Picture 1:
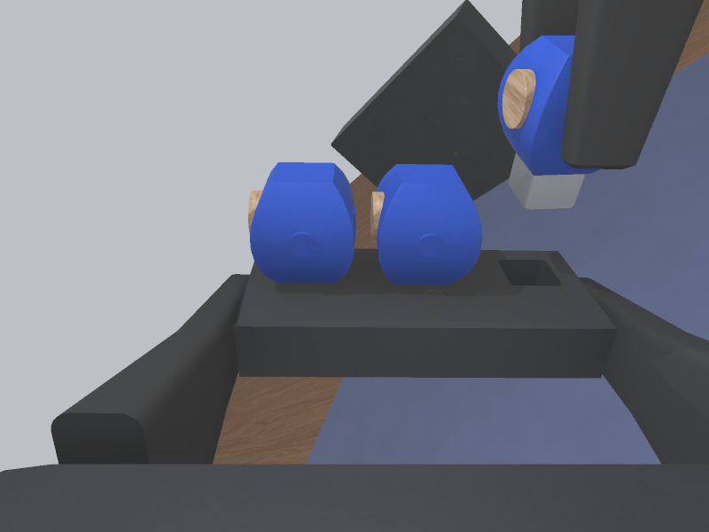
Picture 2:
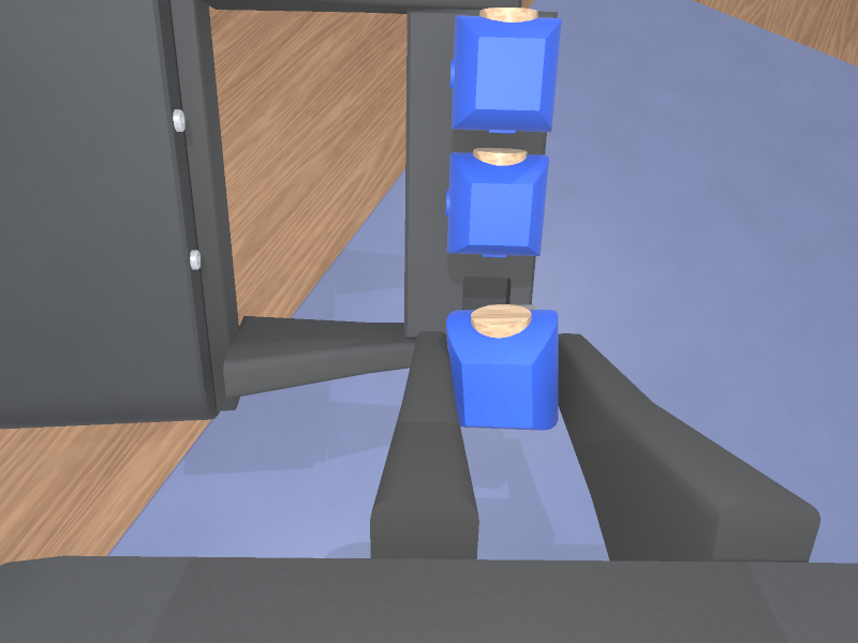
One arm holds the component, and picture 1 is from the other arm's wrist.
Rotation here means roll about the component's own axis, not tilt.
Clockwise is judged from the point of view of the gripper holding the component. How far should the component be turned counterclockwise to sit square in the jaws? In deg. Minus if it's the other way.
-6
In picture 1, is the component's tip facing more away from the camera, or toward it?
away
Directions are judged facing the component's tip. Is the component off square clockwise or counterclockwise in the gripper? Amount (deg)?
6° clockwise
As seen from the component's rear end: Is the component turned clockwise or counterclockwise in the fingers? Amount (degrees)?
6° counterclockwise
